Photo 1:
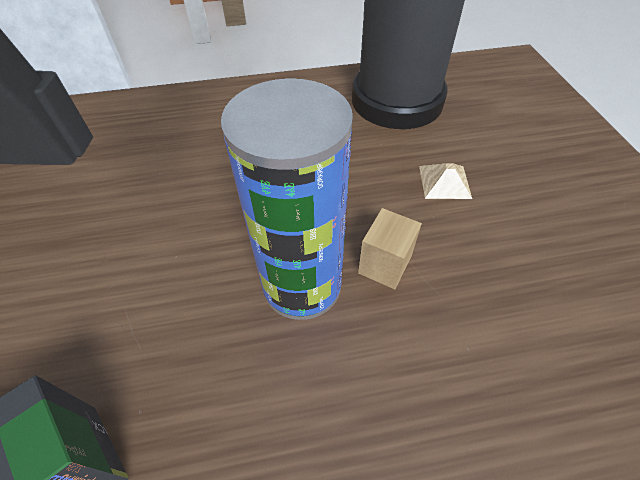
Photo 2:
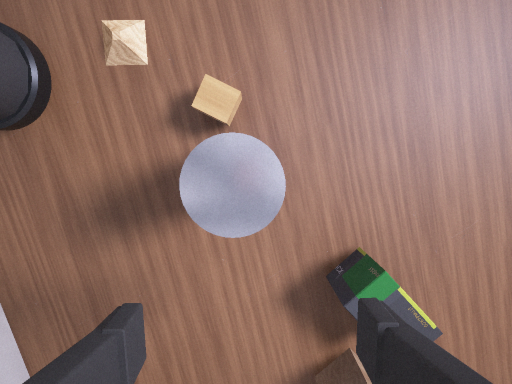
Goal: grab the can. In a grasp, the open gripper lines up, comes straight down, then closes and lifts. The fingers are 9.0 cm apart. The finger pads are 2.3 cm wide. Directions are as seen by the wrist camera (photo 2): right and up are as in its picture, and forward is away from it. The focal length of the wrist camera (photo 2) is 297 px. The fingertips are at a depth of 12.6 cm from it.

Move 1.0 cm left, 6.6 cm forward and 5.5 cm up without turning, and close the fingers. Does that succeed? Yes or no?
Yes
